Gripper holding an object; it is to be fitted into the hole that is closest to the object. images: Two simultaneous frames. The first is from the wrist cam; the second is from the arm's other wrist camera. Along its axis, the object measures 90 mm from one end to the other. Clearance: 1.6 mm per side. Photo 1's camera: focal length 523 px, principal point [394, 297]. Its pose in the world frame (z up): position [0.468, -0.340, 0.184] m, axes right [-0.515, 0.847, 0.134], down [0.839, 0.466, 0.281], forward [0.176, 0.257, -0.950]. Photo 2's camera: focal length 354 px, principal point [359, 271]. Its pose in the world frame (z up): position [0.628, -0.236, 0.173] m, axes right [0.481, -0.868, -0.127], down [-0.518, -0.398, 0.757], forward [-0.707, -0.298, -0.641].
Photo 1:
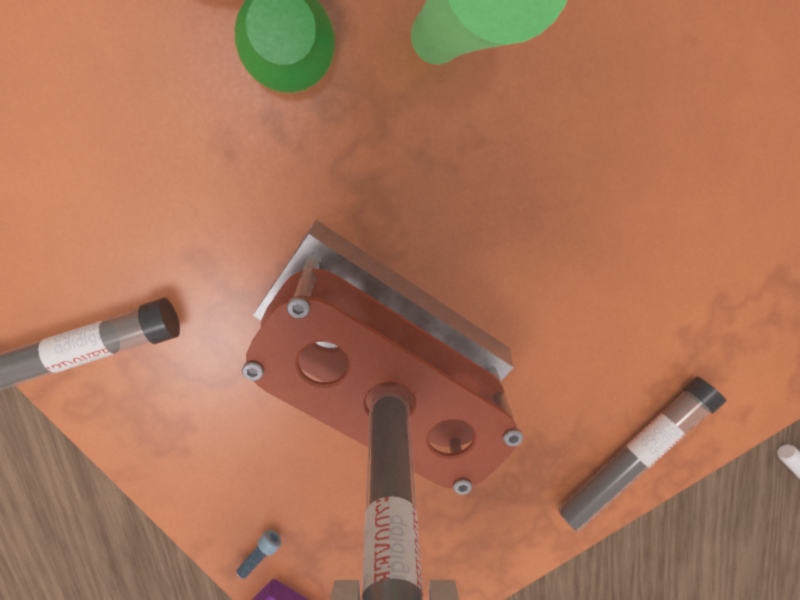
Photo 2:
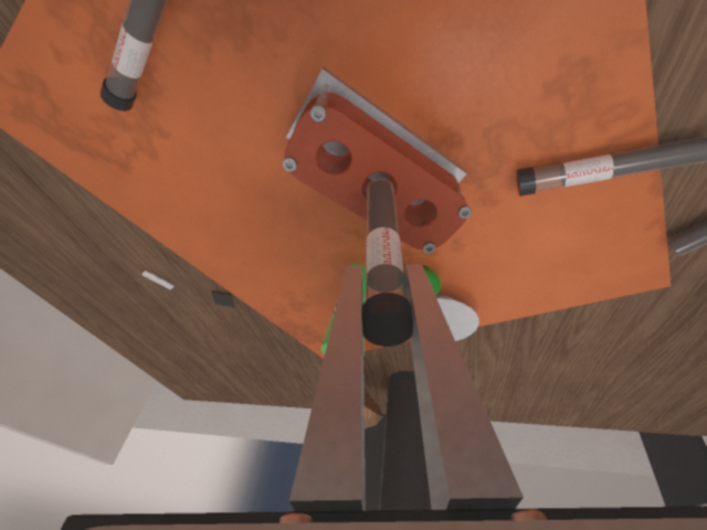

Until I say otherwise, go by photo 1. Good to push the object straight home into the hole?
Yes. It's lined up and straight, so push it straight in.
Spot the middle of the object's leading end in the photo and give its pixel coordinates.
[389, 407]
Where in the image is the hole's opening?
[390, 403]
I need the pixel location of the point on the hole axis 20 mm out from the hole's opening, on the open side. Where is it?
[390, 444]
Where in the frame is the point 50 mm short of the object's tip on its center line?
[391, 533]
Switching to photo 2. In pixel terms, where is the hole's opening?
[379, 188]
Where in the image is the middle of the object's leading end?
[380, 188]
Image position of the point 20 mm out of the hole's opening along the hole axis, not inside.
[380, 208]
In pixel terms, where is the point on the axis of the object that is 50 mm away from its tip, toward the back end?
[383, 249]
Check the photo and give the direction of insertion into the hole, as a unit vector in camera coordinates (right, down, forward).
[0.02, -0.65, 0.76]
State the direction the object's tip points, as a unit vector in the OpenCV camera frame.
[0.02, -0.65, 0.76]
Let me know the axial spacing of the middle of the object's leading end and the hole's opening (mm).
1.5 mm
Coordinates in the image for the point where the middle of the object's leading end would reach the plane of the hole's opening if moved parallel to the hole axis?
[380, 187]
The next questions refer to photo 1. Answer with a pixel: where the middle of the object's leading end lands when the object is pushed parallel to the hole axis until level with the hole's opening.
[389, 404]
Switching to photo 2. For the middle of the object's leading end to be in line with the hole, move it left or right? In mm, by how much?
left, 0.3 mm
